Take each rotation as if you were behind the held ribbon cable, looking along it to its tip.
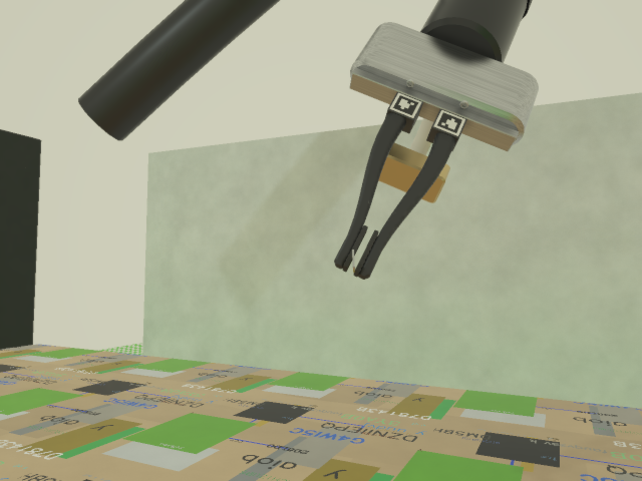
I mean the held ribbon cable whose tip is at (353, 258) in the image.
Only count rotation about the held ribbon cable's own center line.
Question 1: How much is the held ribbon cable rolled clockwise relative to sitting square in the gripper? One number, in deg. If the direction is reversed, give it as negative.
27
